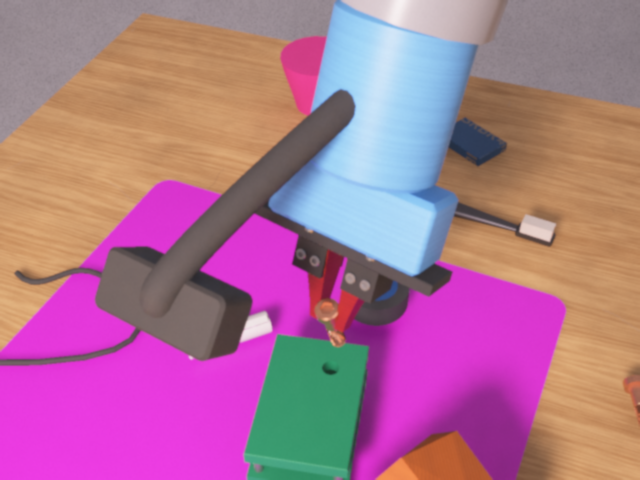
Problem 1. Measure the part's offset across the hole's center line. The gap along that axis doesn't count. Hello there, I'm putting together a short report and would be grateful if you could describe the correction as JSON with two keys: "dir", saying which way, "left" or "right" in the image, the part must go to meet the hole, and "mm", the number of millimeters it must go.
{"dir": "left", "mm": 4.1}

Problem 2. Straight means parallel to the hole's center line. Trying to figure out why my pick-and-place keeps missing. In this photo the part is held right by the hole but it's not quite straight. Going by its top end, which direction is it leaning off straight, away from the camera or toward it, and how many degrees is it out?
Toward the camera, 13°

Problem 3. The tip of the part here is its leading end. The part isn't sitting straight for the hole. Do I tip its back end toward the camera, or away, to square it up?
Away

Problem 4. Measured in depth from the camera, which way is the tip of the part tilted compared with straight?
Away from the camera

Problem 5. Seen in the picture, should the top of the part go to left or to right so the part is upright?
right
